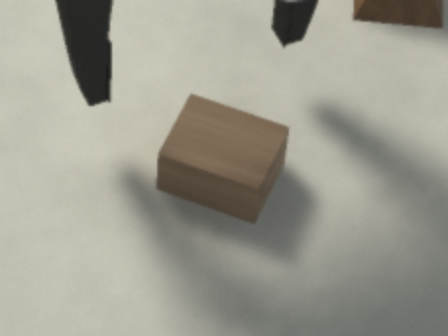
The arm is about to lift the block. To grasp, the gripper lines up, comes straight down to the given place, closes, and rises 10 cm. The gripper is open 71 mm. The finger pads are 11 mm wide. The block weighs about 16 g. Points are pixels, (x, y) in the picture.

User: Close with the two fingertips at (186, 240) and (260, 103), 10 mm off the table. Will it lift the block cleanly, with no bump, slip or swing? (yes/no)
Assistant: yes
